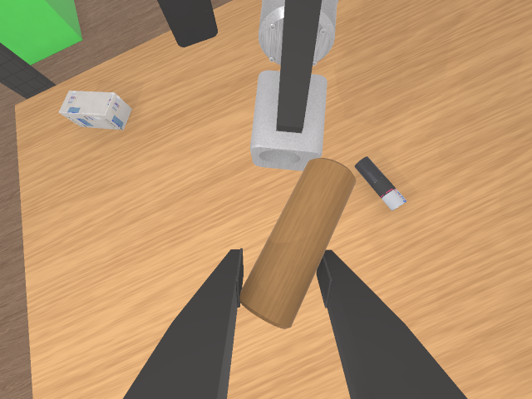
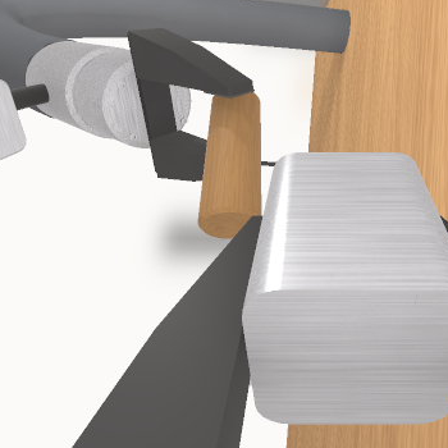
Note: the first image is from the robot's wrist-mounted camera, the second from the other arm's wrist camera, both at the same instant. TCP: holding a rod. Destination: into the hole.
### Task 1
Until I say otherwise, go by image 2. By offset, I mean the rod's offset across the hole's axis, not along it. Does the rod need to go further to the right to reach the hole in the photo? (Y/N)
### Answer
Y

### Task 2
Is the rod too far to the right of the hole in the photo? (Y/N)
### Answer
N

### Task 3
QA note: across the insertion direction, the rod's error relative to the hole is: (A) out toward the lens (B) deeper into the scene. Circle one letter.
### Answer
B

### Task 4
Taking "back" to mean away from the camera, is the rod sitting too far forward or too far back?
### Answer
too far back

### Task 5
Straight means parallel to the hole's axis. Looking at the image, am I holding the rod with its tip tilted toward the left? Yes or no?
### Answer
No

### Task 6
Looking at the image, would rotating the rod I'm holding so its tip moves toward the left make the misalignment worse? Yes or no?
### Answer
No

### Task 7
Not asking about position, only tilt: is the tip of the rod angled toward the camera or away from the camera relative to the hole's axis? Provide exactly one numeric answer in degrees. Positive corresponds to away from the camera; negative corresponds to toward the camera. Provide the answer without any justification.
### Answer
21
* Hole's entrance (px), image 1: [279, 157]
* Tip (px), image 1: [331, 171]
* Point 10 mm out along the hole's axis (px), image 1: [278, 170]
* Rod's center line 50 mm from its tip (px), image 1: [291, 253]
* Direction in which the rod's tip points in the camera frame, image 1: [0.47, -0.85, 0.24]
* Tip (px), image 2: [230, 226]
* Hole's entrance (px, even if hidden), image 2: [328, 202]
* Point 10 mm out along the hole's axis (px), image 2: [327, 186]
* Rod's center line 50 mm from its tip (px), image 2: [234, 141]
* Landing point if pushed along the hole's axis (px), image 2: [219, 259]
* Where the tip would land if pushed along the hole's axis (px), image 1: [333, 137]
